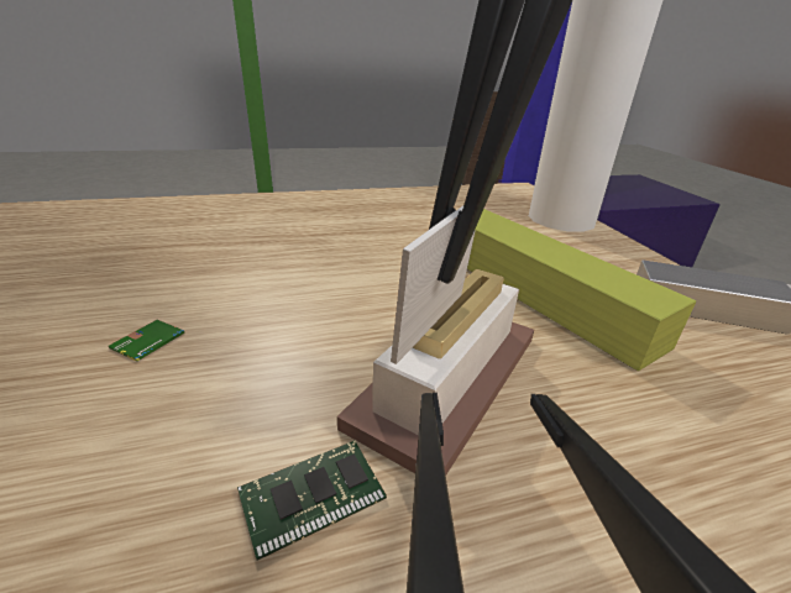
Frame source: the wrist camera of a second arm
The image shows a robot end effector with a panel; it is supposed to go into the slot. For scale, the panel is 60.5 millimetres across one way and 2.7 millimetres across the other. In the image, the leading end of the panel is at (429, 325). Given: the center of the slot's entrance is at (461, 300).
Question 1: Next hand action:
Swing the panel's top 4 deg left and 4 deg farther from the camera, pivoting on its lower end. Move the panel 13.6 mm right and 30.1 mm farther from the camera. Then slide it straight in.
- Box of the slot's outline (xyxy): [427, 275, 489, 330]
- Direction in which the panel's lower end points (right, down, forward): [-0.10, 0.81, 0.59]
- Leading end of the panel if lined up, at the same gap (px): (462, 295)
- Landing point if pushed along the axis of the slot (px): (429, 330)
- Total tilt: 6 deg
